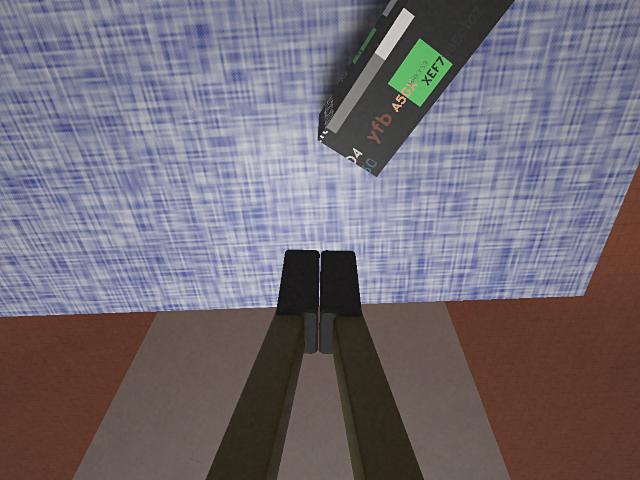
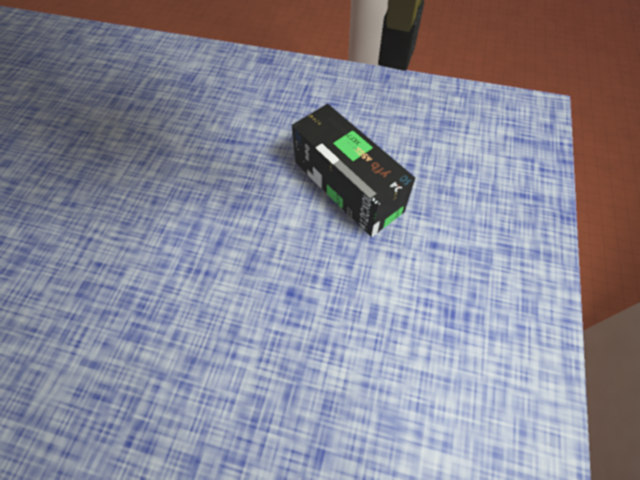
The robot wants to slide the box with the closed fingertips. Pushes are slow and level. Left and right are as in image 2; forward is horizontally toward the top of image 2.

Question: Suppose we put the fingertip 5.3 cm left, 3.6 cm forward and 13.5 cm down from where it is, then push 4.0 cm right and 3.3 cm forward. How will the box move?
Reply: It slides, and turns clockwise by about 40° (seen from above).
